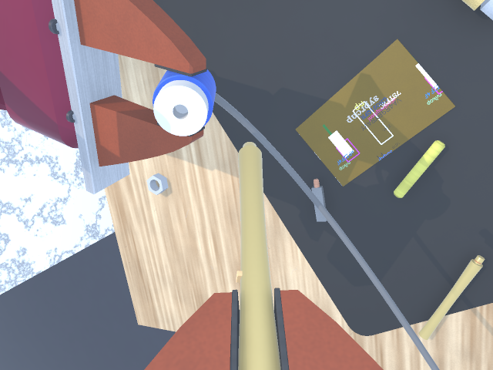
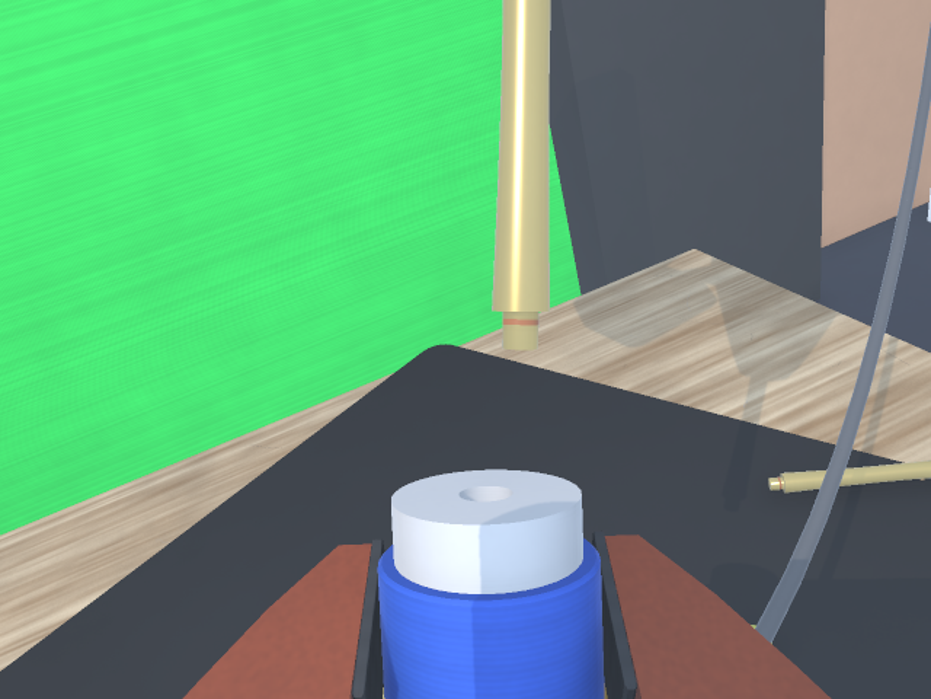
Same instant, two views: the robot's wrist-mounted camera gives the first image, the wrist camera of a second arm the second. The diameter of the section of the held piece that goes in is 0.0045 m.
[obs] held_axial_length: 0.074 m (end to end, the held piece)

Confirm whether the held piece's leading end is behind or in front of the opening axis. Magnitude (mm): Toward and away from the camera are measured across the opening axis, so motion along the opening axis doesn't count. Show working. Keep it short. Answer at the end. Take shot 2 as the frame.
Shot 2: tip at (520, 348), opening at (485, 493)
Shot 1: tip at (249, 147), opening at (180, 111)
Let g be the gap along the axis, d the offset away from shot 2's camera, and s the offset to the right in shot 2
s ≈ 4.2 mm
In shot 2 it looks 17.5 mm out along the axis: 0.96 g + 0.28 d - 0.01 s = 17.5
In shot 1 it looks 23.4 mm across the axis (right is positive): 0.96 d + 0.29 s = 23.4
Solving: g = 11.5 mm, d = 23.1 mm
=> 23.1 mm behind
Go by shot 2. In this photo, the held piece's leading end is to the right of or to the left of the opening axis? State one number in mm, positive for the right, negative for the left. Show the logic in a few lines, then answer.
Tip at (520, 348), opening at (485, 493)
Gap along the axis ≈ 11.6 mm
Pushed straight in, it lands at (523, 440)
Its miss has a component of 38.6 px to the right
Scale that way ≈ 9.14 px/mm
Offset = 38.6 / 9.14 = 4.2 mm
=> 4.2
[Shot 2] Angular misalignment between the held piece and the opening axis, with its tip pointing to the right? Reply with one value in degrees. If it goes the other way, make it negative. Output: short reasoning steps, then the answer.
Tip at (520, 348)
30 mm back along its center line: (524, 104)
If it were straight, that would be at (511, 104)
The difference has a component of 13.7 px to the right
At about 8.2 px/mm, that's 13.7 / 8.2 = 1.7 mm
Its rear end leans asin(1.7 / 30) = 3° that way, so its tip points to the left
=> -3
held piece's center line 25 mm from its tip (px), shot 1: (251, 197)
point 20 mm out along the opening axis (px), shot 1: (170, 139)
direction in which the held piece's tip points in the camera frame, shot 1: [-0.02, -0.60, 0.80]
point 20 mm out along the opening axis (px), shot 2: (477, 276)
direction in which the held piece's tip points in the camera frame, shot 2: [-0.01, 1.00, 0.06]
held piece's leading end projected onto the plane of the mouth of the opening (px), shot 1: (248, 131)
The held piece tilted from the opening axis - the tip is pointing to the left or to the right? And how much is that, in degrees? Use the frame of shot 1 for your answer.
1° left
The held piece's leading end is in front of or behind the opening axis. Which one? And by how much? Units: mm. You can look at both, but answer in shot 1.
3.0 mm behind
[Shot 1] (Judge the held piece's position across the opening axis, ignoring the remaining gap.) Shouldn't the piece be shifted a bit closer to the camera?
Yes
